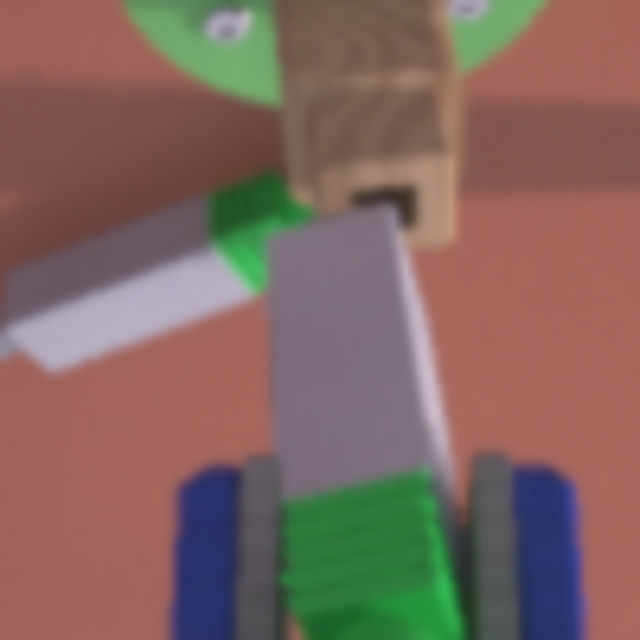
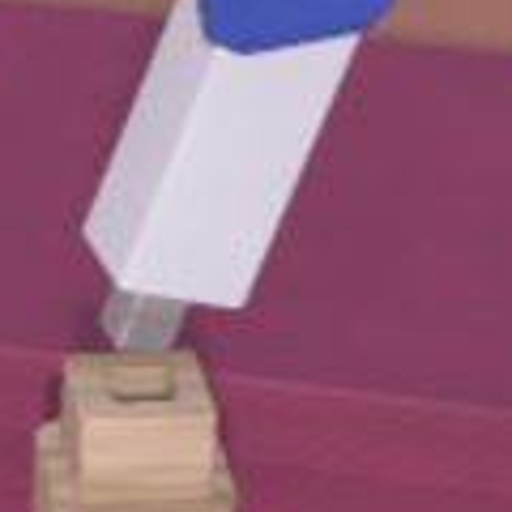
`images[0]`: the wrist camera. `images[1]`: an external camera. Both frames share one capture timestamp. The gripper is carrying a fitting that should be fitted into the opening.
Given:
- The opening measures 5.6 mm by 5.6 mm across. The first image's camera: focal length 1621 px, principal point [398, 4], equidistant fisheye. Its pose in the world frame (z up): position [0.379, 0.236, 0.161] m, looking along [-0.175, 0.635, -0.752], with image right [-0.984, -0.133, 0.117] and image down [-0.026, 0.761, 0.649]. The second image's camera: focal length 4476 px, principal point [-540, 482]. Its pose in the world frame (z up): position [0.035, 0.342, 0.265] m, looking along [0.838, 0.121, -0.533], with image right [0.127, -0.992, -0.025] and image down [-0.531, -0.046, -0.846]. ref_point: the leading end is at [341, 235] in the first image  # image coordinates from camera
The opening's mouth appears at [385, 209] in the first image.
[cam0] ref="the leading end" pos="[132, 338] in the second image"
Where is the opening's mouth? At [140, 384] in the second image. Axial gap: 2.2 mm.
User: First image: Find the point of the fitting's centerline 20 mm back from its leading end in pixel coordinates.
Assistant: [357, 383]
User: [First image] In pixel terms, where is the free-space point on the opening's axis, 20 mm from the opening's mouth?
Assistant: [415, 411]
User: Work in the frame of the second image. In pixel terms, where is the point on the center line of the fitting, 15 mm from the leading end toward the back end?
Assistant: [197, 183]
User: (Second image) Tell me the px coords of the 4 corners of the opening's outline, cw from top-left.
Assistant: [101, 368], [168, 365], [179, 400], [111, 403]
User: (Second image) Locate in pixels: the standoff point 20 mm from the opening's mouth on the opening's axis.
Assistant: [154, 170]
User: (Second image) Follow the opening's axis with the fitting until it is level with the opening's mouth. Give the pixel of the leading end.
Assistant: [131, 361]
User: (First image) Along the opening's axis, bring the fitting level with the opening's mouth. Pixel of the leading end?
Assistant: [338, 215]
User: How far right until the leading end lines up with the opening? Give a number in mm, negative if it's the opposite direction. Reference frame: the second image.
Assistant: 0.9
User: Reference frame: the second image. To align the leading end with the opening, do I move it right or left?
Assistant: right
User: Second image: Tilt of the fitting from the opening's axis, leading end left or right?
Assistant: left
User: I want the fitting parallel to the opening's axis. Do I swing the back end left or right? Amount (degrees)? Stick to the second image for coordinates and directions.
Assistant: left, 17°
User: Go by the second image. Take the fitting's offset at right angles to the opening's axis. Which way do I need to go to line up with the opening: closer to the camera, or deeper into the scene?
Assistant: Closer to the camera.
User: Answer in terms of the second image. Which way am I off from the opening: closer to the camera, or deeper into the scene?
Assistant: Deeper into the scene.
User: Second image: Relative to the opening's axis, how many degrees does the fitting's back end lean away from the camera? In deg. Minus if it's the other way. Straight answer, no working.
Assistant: 4
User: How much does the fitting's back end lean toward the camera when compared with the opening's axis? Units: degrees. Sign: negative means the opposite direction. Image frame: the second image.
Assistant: -4
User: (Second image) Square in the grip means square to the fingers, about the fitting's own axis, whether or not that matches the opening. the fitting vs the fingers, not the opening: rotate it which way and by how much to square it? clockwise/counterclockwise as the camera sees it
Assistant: clockwise, 14°
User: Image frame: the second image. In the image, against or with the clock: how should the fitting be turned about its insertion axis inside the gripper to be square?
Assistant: with the clock
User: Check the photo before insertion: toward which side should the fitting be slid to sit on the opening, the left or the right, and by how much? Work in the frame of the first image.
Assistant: The right, 3.8 mm
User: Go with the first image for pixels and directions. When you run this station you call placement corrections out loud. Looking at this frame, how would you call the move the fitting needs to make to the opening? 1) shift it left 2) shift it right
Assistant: 2
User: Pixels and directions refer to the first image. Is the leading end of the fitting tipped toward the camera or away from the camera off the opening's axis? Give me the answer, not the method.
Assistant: away
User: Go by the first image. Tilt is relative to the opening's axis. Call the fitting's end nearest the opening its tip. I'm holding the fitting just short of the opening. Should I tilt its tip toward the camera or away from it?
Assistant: Toward the camera.
